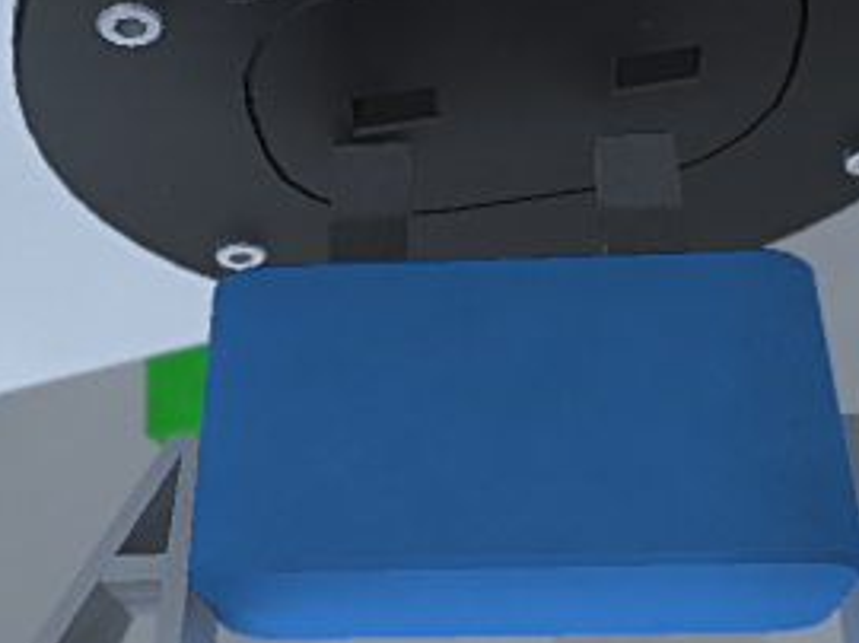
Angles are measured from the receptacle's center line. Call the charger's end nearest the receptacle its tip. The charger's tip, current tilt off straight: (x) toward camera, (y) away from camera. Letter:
y

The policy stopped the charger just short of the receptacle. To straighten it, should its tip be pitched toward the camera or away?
Its tip should be pitched toward the camera.

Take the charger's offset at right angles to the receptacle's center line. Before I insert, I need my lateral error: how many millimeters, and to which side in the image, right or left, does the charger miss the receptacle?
3 mm, left

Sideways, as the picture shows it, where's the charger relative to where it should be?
Too far left

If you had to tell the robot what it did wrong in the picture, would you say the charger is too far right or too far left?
I'd say it's too far left.

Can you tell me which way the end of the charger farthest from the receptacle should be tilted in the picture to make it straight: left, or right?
Right

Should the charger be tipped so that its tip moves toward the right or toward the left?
Its tip should move toward the left.

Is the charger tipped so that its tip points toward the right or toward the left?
Its tip points toward the right.

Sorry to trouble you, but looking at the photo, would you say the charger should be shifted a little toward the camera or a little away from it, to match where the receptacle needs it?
toward

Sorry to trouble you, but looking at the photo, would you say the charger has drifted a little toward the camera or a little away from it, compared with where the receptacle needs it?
away

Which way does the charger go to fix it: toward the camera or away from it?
Toward the camera, 5 mm.

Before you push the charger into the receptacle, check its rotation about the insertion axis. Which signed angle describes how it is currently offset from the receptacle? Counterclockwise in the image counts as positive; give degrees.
-2°
